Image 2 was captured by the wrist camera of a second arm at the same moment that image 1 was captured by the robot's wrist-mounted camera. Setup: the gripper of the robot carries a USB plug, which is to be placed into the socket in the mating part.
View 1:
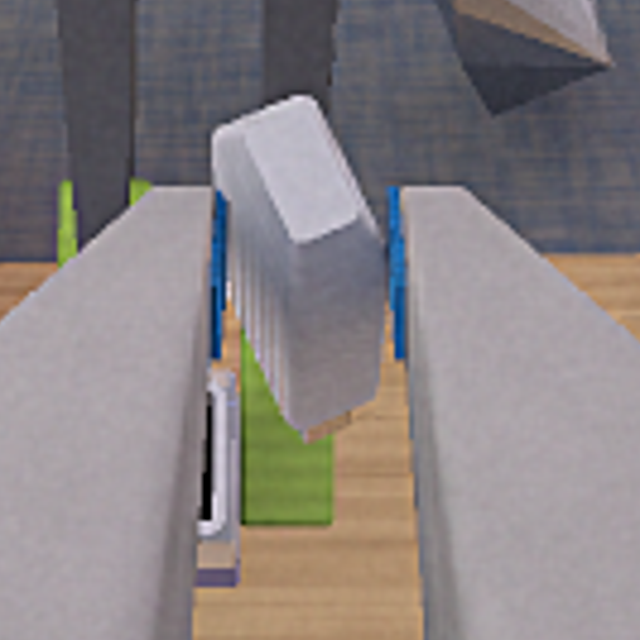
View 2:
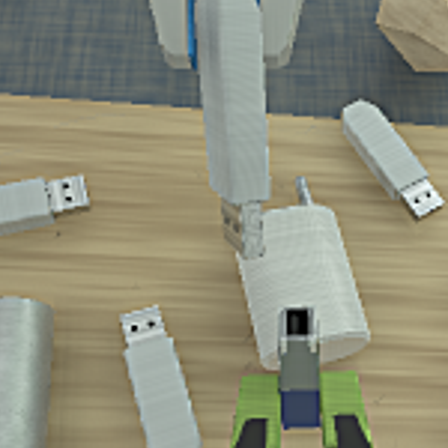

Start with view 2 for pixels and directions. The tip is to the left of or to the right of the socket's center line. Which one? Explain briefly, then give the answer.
Tip at (243, 248), socket at (297, 322)
Gap along the axis ≈ 19.7 mm
Pushed straight in, it lands at (249, 329)
Its miss has a component of 48.6 px to the left
Scale that way ≈ 4.46 px/mm
Offset = 48.6 / 4.46 = 10.9 mm
Answer: left
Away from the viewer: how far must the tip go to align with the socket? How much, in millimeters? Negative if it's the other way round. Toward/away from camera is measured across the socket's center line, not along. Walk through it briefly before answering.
View 2: tip at (243, 248), socket at (297, 322)
View 1: tip at (300, 374), socket at (186, 455)
Let g be the gap along the axis, d the offset away from view 2's camera, and s the offset to the right in view 2
s ≈ -10.9 mm
In view 2 it looks 16.0 mm out along the axis: 0.88 g + 0.48 d + 0.02 s = 16.0
In view 1 it looks 4.9 mm out along the axis: 0.23 g - 0.96 d + 0.17 s = 4.9
Solving: g = 19.7 mm, d = -2.3 mm
Answer: +2.3
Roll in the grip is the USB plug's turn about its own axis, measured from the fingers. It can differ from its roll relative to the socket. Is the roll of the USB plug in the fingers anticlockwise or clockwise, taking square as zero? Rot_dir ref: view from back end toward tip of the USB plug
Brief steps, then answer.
Across its tip, its midline runs from (233, 250) to (253, 246)
Square in the fingers, that would run from (232, 248) to (254, 248)
So it's rolled about 24° anticlockwise
Answer: anticlockwise
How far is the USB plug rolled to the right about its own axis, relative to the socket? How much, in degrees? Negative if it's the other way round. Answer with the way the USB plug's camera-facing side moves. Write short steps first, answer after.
Across its tip, its midline runs from (233, 250) to (253, 246)
Matched to the socket, that would run from (232, 248) to (254, 248)
So it's rolled about 24° to the right
Answer: +24
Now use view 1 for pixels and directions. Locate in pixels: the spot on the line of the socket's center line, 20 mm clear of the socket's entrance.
(175, 404)
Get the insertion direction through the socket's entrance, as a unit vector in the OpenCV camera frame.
[0.00, 0.35, 0.94]
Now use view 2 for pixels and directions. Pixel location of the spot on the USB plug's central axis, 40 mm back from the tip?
(229, 48)
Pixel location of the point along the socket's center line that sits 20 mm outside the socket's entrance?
(294, 240)
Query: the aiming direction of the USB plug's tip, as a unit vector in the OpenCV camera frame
[-0.01, 0.89, 0.45]
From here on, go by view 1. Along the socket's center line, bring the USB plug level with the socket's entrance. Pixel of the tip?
(301, 427)
